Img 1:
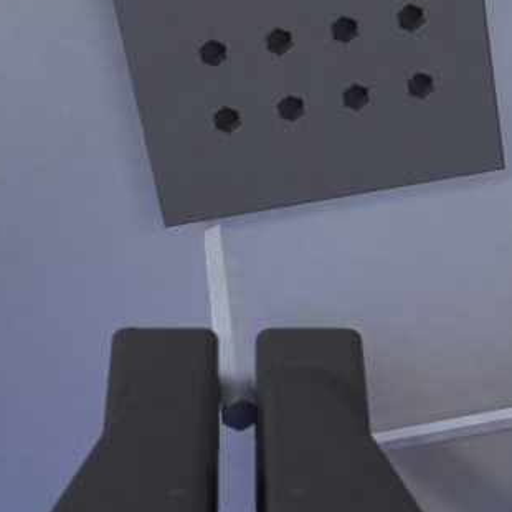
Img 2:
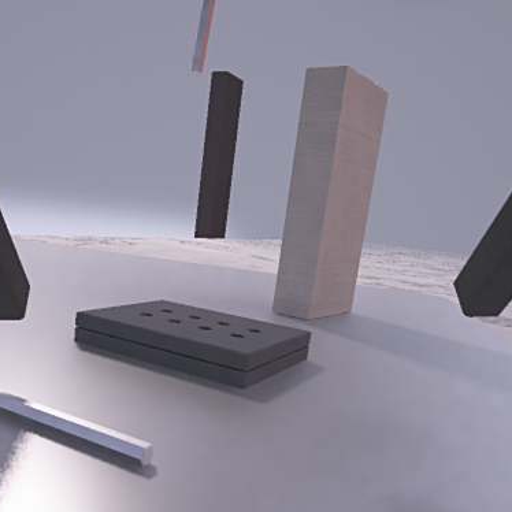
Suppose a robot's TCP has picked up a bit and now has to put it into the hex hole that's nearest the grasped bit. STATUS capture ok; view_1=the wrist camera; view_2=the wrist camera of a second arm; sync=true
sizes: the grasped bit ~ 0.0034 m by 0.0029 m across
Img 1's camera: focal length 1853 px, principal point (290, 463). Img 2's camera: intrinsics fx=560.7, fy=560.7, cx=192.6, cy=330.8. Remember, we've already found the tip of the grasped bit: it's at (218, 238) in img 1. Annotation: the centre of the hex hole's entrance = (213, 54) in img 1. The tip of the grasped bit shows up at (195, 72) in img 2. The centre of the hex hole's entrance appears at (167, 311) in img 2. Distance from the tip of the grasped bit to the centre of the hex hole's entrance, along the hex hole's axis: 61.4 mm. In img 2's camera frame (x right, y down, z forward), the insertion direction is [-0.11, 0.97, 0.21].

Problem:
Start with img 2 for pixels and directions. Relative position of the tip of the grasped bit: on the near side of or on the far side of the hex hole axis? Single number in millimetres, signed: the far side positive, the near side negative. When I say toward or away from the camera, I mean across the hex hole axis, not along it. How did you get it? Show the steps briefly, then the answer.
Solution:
Img 2: tip at (195, 72), hex hole at (167, 311)
Img 1: tip at (218, 238), hex hole at (213, 54)
Let g be the gap along the axis, d the offset away from img 2's camera, and s the offset to the right in img 2
s ≈ 1.1 mm
In img 2 it looks 60.3 mm out along the axis: 0.98 g + 0.18 d = 60.3
In img 1 it looks 1.2 mm across the axis (right is positive): -0.72 d + 0.69 s = 1.2
Solving: g = 61.6 mm, d = -0.6 mm
Final answer: -0.6

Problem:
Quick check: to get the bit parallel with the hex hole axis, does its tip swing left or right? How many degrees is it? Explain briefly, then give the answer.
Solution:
Tip at (195, 72)
10 mm back along its center line: (203, 30)
If it were straight, that would be at (199, 29)
The difference has a component of 3.3 px right
At about 4.04 px/mm, that's 3.3 / 4.04 = 0.8 mm
Its rear end leans asin(0.8 / 10) = 5° that way, so its tip points left
Final answer: 5 degrees right

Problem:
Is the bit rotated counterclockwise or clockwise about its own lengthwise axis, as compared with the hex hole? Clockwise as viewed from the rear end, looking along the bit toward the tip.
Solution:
Clockwise

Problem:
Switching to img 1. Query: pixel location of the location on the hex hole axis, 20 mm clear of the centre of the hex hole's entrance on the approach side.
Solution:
(212, 105)

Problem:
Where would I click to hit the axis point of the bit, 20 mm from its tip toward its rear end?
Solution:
(227, 310)

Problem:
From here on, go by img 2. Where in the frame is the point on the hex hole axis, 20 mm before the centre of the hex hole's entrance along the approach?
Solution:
(174, 238)

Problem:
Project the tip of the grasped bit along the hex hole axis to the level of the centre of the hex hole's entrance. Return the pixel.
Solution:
(171, 311)

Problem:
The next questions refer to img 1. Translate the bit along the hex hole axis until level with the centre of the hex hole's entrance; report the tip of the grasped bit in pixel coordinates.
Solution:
(223, 52)
